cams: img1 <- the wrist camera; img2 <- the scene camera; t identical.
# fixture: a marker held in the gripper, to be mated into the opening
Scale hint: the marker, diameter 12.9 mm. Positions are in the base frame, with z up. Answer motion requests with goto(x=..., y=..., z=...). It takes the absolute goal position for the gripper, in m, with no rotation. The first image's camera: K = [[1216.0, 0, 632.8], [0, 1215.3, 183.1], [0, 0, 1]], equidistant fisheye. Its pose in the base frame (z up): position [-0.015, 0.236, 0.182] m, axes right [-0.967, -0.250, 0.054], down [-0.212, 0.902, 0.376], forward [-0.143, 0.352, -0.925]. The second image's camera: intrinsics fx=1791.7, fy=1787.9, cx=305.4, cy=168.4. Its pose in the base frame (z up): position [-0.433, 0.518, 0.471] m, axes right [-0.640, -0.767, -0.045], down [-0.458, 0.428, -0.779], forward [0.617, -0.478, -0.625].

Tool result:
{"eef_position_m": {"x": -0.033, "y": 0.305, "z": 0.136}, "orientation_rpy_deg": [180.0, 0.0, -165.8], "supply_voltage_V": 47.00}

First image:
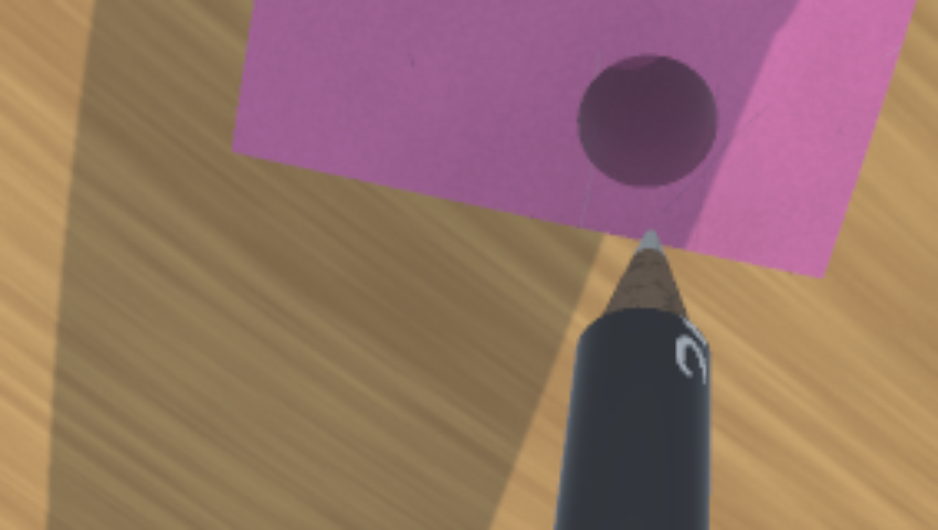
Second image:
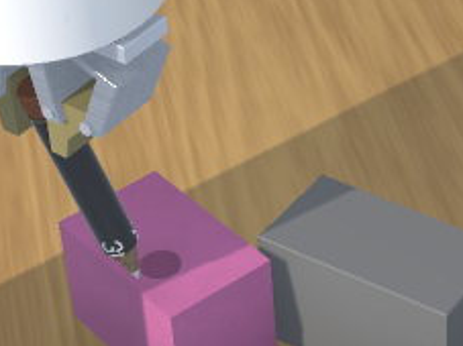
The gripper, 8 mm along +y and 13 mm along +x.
goto(x=-0.020, y=0.313, z=0.136)
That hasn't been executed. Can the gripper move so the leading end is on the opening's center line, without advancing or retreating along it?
goto(x=-0.030, y=0.294, z=0.136)
